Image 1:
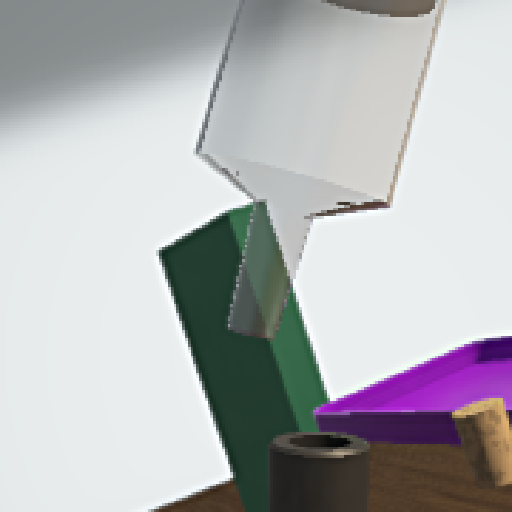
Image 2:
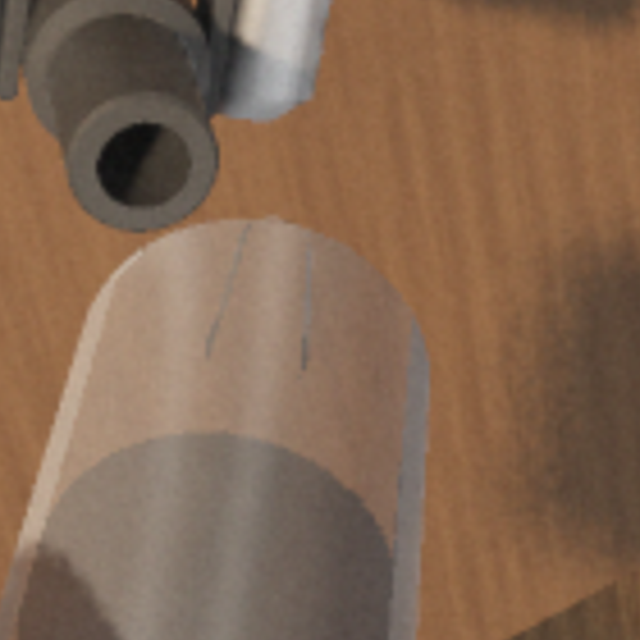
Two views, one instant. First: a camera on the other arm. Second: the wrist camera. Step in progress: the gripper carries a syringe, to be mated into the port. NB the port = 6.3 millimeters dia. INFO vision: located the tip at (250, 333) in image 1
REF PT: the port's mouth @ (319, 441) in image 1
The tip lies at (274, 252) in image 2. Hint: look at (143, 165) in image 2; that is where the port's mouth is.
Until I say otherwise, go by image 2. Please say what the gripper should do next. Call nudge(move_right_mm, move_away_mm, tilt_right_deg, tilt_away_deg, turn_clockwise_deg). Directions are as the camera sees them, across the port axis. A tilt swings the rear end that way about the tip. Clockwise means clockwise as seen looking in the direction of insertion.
nudge(-6.2, -3.1, 13, 5, 0)
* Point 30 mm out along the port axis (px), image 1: (325, 136)
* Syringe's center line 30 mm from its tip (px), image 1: (331, 41)
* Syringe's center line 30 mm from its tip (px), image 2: (227, 517)
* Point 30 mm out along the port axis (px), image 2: (209, 405)
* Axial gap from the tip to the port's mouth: 10.6 mm
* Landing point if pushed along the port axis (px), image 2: (247, 176)
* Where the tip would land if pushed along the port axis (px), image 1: (249, 439)
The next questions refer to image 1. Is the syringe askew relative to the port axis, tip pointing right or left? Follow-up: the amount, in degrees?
Left, 14°
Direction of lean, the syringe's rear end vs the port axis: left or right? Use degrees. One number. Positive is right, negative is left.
14
